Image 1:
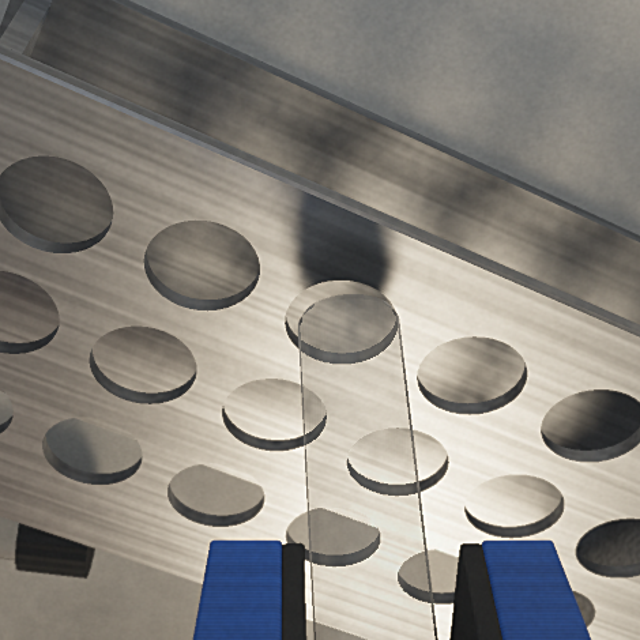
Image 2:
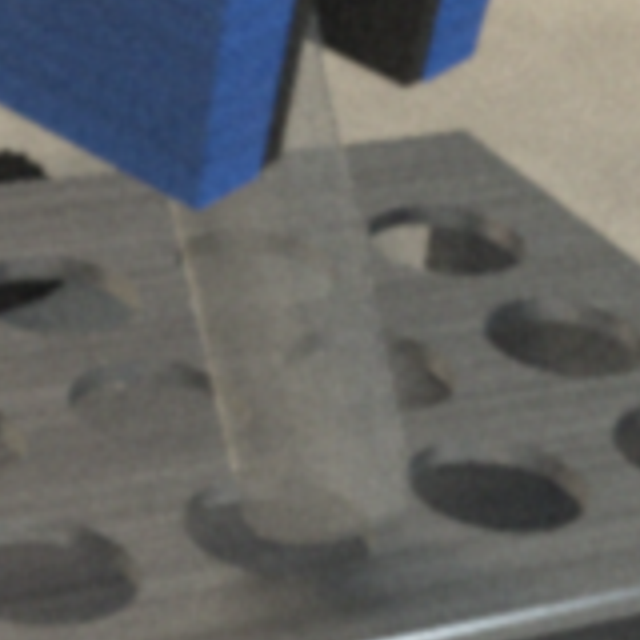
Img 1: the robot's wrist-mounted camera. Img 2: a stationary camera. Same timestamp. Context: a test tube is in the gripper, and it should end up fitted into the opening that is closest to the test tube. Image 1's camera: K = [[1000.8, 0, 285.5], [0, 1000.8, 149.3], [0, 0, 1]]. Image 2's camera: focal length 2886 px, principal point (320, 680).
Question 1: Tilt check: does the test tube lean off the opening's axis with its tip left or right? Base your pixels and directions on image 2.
right

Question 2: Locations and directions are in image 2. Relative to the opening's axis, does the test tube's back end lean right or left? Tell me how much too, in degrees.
left, 19°

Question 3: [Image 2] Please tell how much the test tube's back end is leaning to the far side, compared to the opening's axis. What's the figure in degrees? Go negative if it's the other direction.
6

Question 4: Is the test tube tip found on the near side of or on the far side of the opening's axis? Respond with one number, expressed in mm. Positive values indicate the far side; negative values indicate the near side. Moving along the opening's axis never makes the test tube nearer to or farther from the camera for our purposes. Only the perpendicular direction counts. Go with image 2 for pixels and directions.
-2.9

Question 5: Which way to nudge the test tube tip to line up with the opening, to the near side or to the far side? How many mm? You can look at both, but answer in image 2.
far side, 2.9 mm

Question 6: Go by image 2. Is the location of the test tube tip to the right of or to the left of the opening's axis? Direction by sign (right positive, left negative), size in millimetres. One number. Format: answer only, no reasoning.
3.6
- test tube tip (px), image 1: (347, 316)
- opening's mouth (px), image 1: (341, 323)
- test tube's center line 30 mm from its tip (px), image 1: (370, 576)
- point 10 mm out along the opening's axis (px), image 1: (341, 381)
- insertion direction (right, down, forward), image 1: [0.05, -0.55, 0.84]
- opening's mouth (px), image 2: (278, 525)
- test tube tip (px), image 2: (330, 510)
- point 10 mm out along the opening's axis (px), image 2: (294, 407)
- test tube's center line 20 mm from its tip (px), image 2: (272, 250)
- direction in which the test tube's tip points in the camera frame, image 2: [0.20, 0.87, 0.45]
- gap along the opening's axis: 3.6 mm
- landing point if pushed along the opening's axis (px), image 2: (324, 552)
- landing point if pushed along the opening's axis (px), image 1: (347, 296)

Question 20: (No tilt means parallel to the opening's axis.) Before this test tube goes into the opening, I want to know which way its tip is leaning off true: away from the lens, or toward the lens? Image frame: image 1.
Toward the lens

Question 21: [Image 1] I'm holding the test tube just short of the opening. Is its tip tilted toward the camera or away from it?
Toward the camera.
